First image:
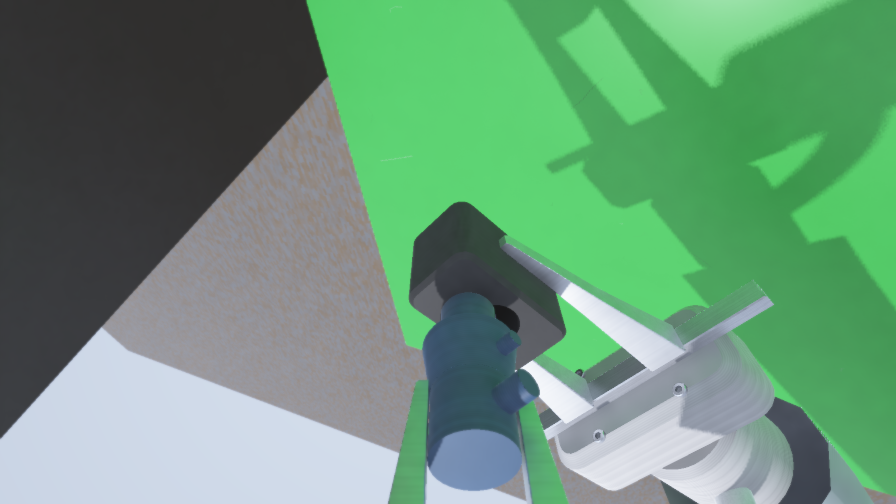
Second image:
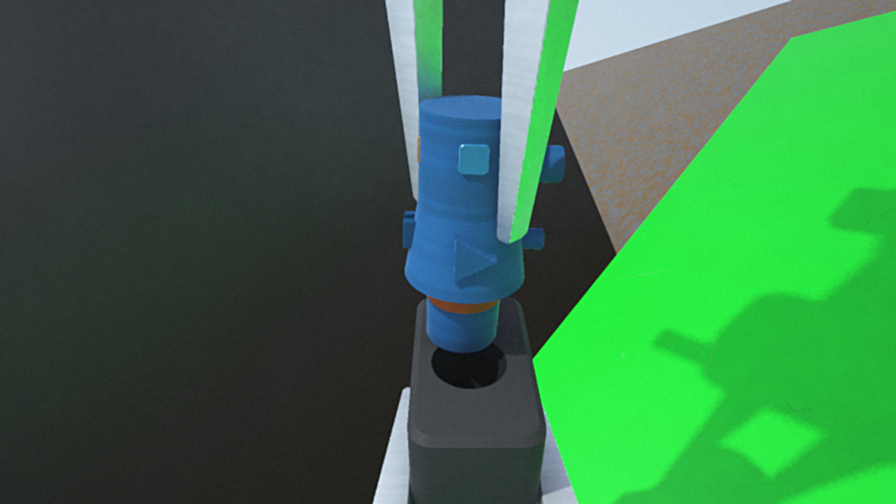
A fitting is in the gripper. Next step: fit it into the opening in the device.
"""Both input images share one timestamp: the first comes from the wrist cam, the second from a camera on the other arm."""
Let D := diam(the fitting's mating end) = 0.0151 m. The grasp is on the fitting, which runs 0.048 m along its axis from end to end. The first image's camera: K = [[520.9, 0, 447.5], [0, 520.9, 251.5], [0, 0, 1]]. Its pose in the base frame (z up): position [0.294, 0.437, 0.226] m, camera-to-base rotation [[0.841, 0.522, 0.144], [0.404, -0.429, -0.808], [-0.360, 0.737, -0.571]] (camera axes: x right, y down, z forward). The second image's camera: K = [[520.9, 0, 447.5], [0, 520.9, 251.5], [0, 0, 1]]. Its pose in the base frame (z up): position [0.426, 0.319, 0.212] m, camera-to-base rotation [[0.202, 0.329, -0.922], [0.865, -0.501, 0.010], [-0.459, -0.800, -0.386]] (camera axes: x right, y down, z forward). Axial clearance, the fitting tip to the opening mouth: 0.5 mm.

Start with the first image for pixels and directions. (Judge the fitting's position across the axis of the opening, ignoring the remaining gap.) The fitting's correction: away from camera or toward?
Away from the camera.
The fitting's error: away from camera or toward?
Toward the camera.
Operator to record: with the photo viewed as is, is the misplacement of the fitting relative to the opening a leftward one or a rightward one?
Leftward
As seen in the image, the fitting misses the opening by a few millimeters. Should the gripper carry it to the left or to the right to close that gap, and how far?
To the right, 6.8 mm
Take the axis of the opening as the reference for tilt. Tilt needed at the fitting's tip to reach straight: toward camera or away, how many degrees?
Toward, 3.1°
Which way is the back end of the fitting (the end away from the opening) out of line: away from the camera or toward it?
Toward it
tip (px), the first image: [467, 313]
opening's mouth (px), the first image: [493, 325]
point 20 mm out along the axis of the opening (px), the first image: [499, 379]
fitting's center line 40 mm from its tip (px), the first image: [473, 430]
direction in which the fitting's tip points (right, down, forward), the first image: [0.00, -0.52, 0.86]
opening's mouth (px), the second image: [469, 361]
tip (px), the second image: [461, 331]
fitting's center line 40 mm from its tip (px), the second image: [471, 150]
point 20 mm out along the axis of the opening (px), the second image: [471, 277]
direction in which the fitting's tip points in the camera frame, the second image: [-0.03, 0.88, 0.46]
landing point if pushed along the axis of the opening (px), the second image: [461, 333]
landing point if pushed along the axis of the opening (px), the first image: [467, 312]
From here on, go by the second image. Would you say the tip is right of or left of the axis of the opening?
left
